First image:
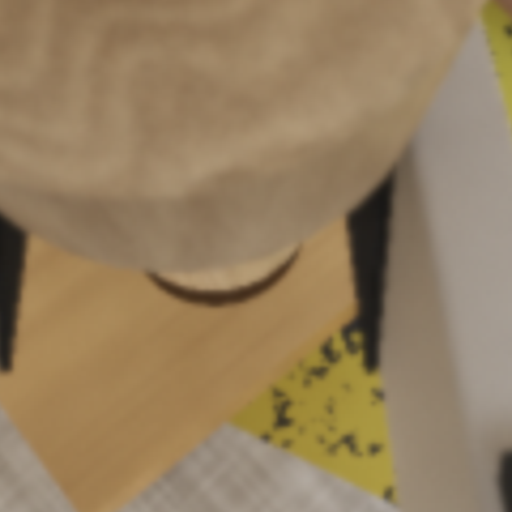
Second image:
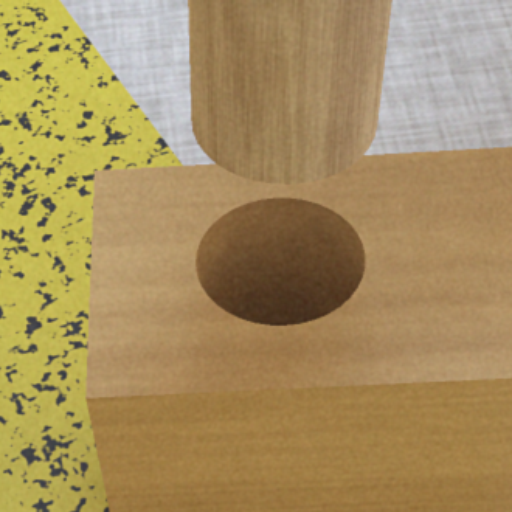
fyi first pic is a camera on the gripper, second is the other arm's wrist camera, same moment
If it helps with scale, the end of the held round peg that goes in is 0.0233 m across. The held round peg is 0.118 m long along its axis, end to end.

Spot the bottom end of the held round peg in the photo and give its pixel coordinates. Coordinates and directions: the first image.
[213, 185]
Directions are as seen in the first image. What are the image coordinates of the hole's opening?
[214, 212]
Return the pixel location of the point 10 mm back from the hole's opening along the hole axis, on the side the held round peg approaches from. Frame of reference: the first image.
[214, 199]
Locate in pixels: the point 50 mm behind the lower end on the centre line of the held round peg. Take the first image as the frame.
[195, 100]
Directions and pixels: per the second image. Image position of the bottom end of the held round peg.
[284, 118]
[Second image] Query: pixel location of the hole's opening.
[280, 259]
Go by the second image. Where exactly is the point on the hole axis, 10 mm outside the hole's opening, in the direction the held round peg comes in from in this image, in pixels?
[279, 210]
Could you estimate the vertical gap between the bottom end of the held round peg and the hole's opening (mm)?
26 mm
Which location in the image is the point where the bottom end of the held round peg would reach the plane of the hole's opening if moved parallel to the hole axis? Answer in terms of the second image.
[284, 254]
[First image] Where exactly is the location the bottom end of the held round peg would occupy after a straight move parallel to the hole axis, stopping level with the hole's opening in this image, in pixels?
[214, 220]
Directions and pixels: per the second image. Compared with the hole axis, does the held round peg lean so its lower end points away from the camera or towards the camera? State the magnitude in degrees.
Towards, 1°
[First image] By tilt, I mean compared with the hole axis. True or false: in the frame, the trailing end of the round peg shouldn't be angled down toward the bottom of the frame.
True
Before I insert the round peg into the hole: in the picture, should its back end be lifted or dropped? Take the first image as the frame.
Lifted
